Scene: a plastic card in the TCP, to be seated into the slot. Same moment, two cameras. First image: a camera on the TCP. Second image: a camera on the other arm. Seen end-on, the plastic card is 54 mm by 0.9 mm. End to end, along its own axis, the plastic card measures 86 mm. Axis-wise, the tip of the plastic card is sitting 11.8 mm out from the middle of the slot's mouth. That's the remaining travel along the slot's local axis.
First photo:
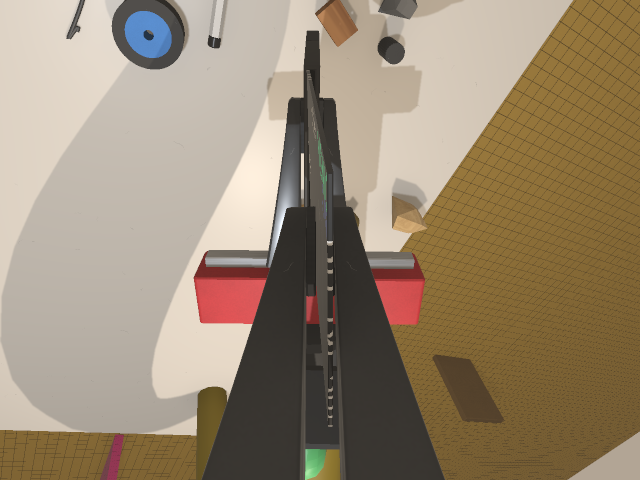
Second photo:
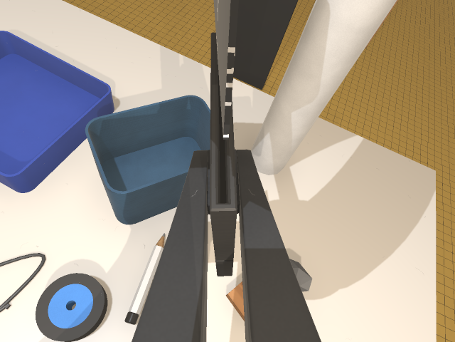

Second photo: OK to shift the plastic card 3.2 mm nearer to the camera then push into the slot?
Not yet. Swing the plastic card's back end 3° to the left and 7° nearer to the camera, pivoting on its tip. Then make that move, and guide it straight in.
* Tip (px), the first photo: (310, 153)
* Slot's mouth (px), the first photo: (311, 147)
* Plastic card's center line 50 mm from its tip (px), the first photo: (318, 222)
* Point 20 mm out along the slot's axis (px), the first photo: (310, 173)
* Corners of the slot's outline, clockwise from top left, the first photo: (308, 71), (314, 71), (313, 209), (308, 209)
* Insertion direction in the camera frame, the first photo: [-0.02, -0.60, 0.80]
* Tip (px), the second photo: (219, 52)
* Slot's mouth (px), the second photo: (221, 101)
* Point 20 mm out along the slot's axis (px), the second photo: (219, 26)
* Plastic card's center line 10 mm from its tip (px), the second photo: (220, 5)
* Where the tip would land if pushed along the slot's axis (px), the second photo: (220, 92)
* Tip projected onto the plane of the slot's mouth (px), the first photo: (310, 139)
